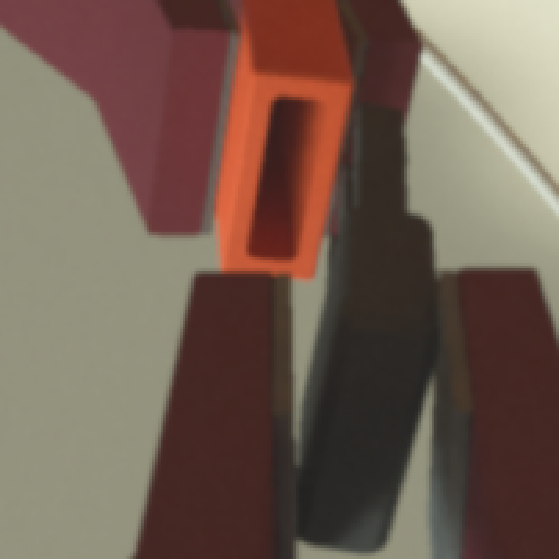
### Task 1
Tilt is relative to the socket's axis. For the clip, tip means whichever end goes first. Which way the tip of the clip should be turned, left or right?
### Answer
It should be turned to the left.
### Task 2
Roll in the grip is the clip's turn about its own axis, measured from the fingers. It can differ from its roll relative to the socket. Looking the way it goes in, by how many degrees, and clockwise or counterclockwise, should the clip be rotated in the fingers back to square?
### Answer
It should be rotated 11° counterclockwise back to square.
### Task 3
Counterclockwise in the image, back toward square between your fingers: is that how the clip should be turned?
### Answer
Yes
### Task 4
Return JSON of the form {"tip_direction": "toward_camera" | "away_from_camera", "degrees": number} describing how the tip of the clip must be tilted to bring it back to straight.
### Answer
{"tip_direction": "toward_camera", "degrees": 6}
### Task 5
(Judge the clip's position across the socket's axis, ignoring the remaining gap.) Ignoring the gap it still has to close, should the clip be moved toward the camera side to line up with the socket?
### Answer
No
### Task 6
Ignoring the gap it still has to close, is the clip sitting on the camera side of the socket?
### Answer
Yes
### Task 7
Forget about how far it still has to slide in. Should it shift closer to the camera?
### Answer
No
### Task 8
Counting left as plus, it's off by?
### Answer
-7.3 mm
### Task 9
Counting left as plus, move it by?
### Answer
7.3 mm
